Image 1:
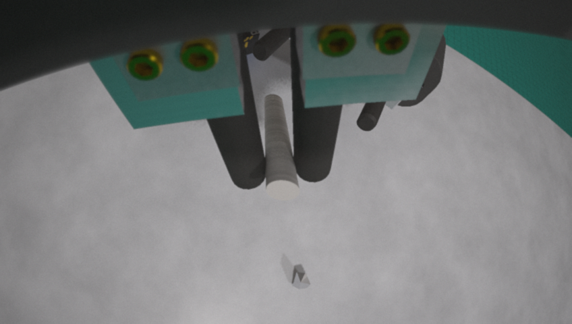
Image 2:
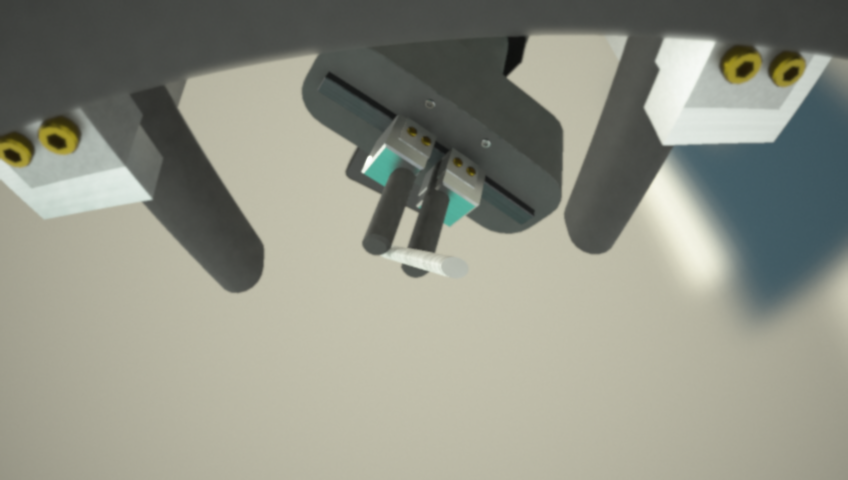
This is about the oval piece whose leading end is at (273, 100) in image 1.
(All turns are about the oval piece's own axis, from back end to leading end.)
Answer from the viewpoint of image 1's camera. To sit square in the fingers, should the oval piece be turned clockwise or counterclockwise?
Counterclockwise
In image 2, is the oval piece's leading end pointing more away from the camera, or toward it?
Toward
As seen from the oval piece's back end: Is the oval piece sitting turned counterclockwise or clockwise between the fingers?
Clockwise
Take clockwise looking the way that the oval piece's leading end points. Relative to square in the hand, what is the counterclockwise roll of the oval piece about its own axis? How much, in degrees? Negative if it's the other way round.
-17.3
